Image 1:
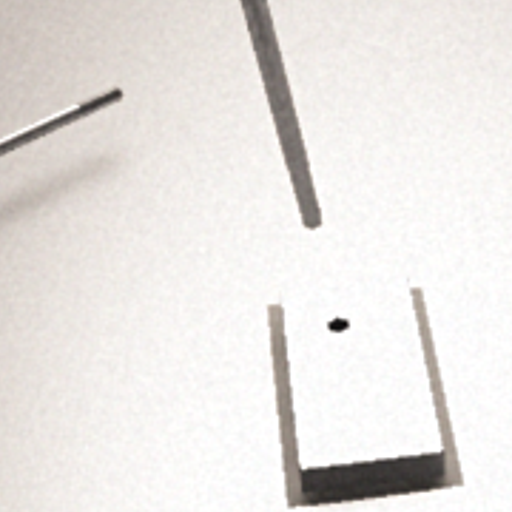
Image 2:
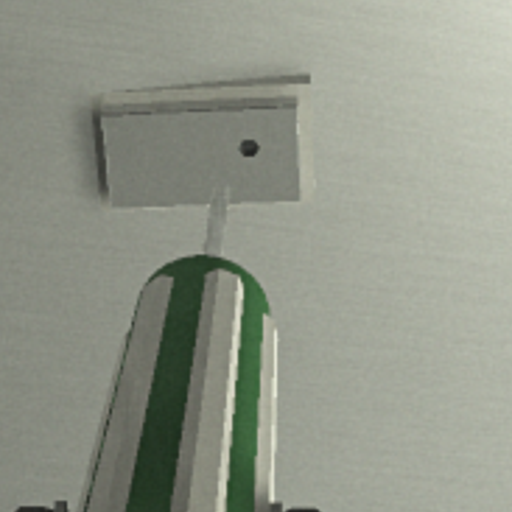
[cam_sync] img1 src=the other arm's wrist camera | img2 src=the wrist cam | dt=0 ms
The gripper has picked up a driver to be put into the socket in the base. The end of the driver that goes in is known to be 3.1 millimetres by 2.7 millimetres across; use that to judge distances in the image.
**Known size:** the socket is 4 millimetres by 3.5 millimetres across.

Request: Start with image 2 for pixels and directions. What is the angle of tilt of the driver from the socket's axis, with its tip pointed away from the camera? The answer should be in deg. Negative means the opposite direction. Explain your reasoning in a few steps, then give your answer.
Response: If it were straight, the driver would be seen about 24° from end-on
It's seen about 17° from end-on
Its tail end leans 24 - 17 = 7° toward the camera, so its tip points away from the camera
So: 7

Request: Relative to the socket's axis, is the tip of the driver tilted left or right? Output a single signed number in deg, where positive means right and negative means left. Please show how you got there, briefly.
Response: Tip at (222, 188)
50 mm back along its center line: (206, 294)
If it were straight, that would be at (211, 334)
The difference has a component of 6.9 px left
At about 7.17 px/mm, that's 6.9 / 7.17 = 1.0 mm
Its tail end leans asin(1.0 / 50) = 1° that way, so its tip points right
So: 1

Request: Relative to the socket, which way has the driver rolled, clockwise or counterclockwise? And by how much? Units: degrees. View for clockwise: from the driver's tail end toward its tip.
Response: Hard to tell from this view: probably between 32° clockwise and 6° counterclockwise. I'd look again from closer, or from another side.

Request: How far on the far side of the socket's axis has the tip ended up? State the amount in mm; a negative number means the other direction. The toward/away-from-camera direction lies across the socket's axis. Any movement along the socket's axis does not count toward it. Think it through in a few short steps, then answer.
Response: Image 2: tip at (222, 188), socket at (248, 148)
Image 1: tip at (313, 224), socket at (338, 325)
Let g be the gap along the axis, d the offset away from image 2's camera, and s the offset to the right in image 2
s ≈ -4.3 mm
In image 2 it looks 7.0 mm out along the axis: 0.38 g + 0.92 d + 0.02 s = 7.0
In image 1 it looks 13.5 mm out along the axis: 0.73 g - 0.05 d + 0.68 s = 13.5
Solving: g = 22.4 mm, d = -1.5 mm
So: -1.5
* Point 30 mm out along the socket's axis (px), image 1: (322, 158)
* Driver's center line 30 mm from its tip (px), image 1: (263, 36)
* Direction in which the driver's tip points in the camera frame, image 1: [0.16, 0.69, 0.70]
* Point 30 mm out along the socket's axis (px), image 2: (246, 217)
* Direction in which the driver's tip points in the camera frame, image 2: [0.02, -0.36, 0.93]
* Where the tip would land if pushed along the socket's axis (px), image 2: (225, 138)
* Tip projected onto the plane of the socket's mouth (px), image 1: (326, 346)
